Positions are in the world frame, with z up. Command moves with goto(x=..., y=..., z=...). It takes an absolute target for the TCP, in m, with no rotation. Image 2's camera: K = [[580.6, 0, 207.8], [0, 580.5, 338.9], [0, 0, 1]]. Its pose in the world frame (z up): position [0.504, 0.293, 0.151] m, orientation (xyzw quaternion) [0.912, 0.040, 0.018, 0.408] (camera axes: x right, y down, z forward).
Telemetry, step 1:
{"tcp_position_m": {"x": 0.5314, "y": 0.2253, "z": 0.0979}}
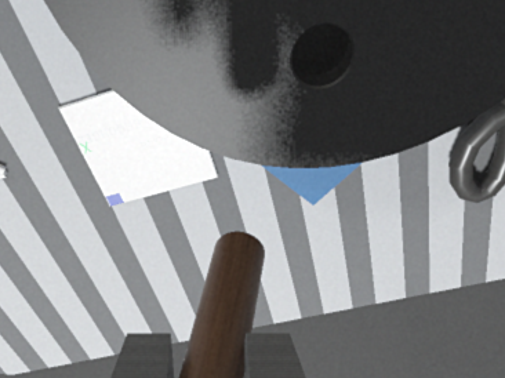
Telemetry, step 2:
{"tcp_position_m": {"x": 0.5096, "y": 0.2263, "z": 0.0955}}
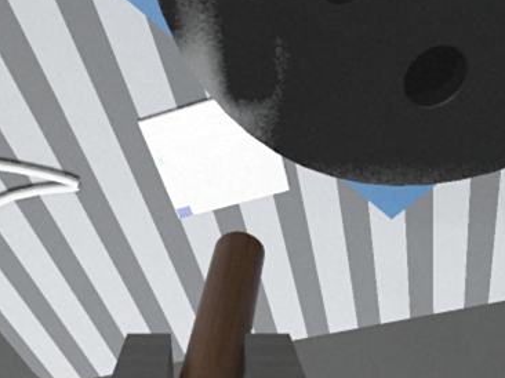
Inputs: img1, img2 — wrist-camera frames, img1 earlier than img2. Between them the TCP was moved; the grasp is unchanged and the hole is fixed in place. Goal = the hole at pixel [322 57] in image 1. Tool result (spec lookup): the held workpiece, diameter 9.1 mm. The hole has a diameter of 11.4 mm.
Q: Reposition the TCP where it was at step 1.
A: goto(x=0.5314, y=0.2253, z=0.0979)
